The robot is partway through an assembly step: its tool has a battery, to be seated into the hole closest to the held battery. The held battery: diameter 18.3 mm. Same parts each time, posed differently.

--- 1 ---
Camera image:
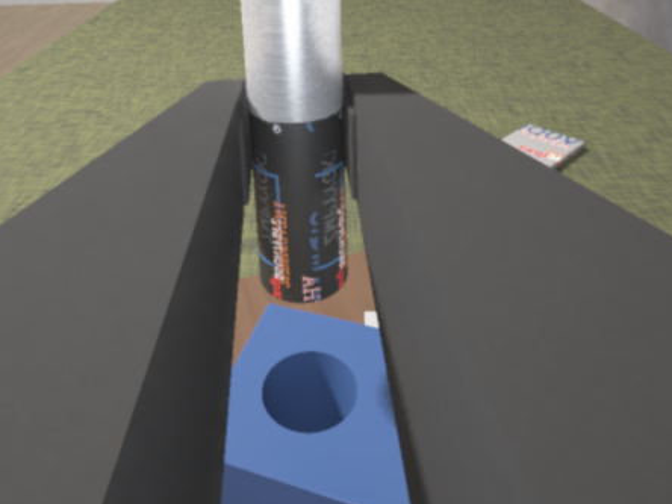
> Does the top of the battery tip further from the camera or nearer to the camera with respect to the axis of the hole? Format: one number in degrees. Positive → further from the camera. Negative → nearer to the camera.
0

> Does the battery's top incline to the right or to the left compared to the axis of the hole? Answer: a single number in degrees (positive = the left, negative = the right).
0

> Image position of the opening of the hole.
(309, 389)

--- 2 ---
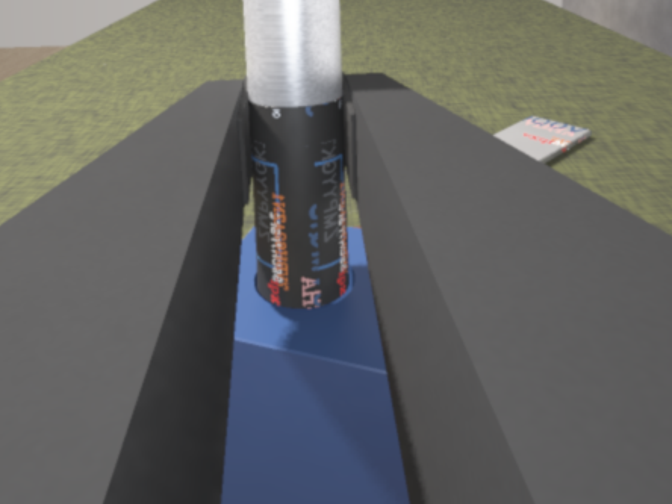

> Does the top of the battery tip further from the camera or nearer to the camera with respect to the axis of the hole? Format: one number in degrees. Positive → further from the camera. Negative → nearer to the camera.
5

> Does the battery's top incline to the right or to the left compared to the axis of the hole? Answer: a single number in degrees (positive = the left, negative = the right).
0

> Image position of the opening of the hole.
(304, 277)

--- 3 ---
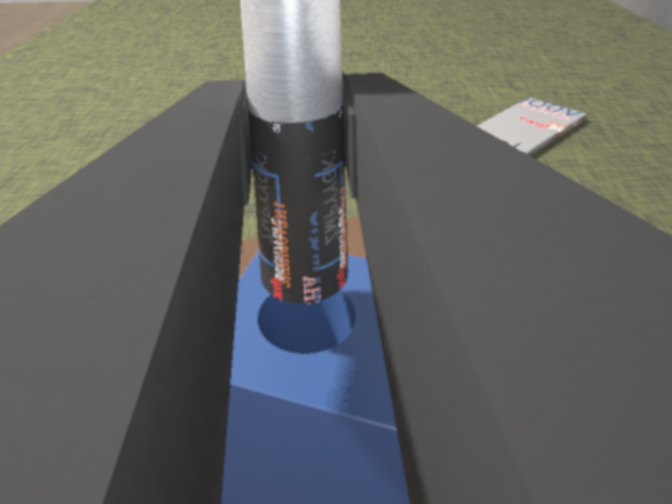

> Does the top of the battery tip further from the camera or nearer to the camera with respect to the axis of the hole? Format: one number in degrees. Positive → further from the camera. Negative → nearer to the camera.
0

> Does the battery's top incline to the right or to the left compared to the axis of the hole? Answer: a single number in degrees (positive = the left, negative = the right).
0

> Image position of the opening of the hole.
(306, 314)

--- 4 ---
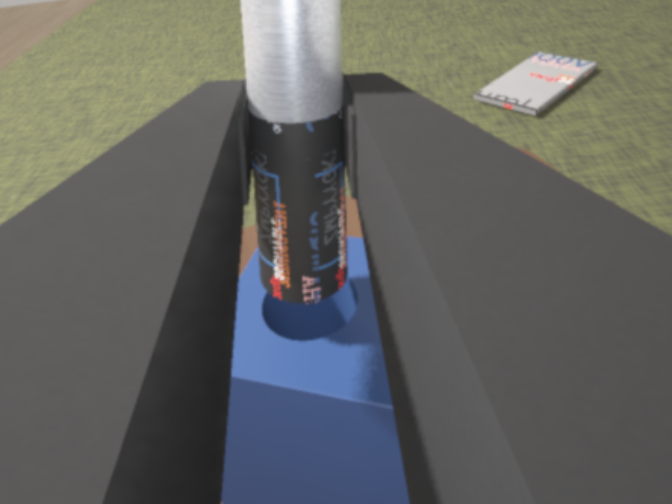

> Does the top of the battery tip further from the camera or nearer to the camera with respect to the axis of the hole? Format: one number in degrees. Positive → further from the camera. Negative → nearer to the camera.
2

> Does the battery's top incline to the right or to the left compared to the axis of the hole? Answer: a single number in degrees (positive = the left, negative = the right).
-6

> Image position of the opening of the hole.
(309, 301)
